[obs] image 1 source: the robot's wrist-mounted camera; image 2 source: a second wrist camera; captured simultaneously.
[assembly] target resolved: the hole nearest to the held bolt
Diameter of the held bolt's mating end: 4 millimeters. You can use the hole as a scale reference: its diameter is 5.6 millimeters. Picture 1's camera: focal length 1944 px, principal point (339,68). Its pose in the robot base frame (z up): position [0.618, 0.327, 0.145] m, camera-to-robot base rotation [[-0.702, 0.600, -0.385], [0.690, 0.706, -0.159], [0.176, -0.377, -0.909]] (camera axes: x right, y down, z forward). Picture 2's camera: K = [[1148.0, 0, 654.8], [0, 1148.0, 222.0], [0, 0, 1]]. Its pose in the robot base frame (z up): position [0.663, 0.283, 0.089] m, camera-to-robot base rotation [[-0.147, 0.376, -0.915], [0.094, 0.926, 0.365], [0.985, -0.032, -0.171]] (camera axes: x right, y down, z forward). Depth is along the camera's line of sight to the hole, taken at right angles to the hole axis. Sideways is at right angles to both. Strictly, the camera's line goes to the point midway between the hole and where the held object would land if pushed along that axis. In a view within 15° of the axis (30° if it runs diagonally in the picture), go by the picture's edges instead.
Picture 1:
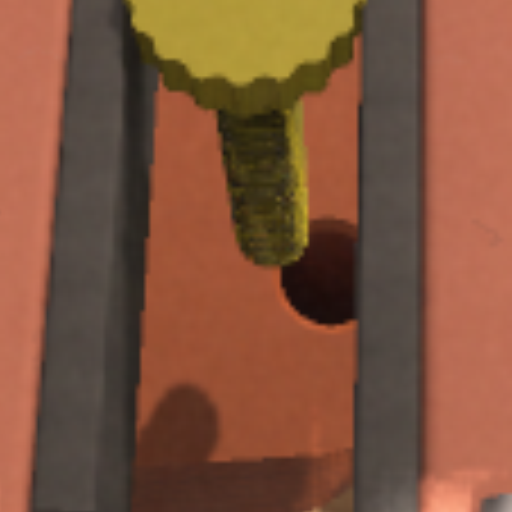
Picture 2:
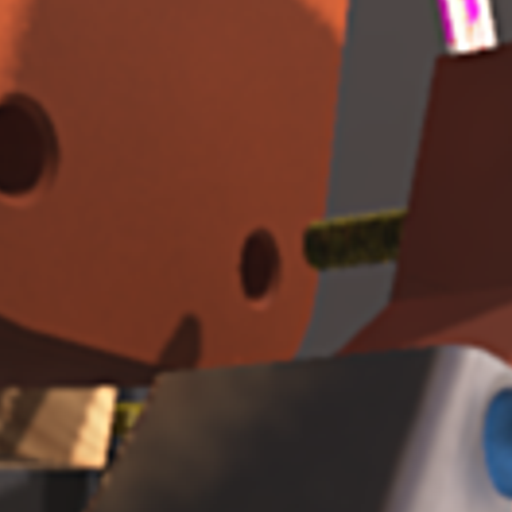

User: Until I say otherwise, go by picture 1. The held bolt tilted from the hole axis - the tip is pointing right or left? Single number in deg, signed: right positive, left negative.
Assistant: +10
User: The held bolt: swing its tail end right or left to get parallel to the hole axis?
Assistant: right
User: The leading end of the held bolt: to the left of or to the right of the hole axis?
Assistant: left
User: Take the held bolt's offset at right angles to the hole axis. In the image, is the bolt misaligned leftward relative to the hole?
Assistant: Yes
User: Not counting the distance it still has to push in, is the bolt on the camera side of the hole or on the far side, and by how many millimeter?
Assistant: On the camera side, 2 mm.
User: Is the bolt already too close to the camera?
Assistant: Yes
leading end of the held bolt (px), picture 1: (271,234)
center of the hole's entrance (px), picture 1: (330,274)
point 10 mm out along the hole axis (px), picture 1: (364,220)
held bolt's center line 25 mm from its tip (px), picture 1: (251,33)
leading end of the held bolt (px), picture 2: (315,246)
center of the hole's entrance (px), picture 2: (261,268)
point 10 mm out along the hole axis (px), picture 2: (376,265)
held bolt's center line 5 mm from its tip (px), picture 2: (371,239)
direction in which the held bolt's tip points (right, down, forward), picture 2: [-0.94, 0.12, 0.32]
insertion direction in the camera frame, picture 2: [-0.98, 0.03, 0.17]
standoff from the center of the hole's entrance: 7 mm
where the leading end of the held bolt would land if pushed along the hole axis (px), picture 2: (234,249)
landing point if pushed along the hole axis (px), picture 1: (254,271)
